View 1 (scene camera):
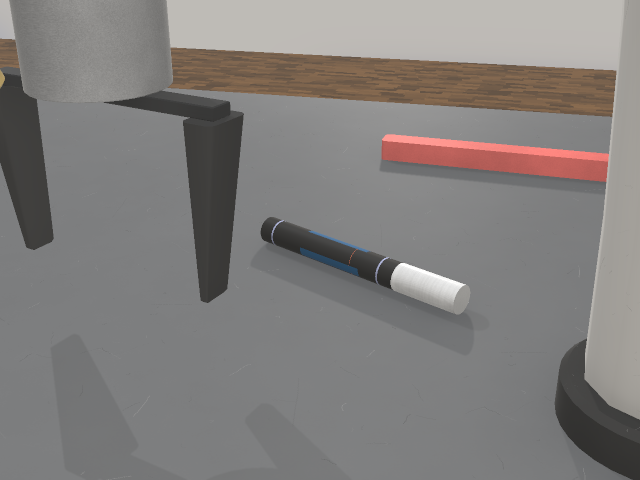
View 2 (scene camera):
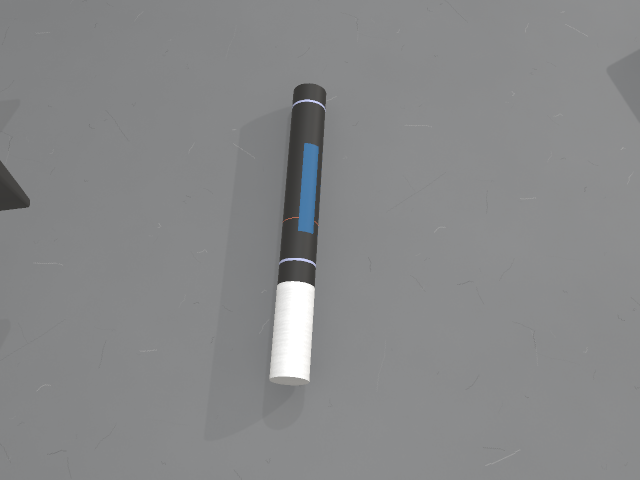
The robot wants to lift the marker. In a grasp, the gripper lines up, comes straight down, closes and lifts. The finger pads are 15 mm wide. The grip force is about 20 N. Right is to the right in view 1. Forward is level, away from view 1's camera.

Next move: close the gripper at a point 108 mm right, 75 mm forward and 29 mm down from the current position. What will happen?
A finger hits the marker on the way in.
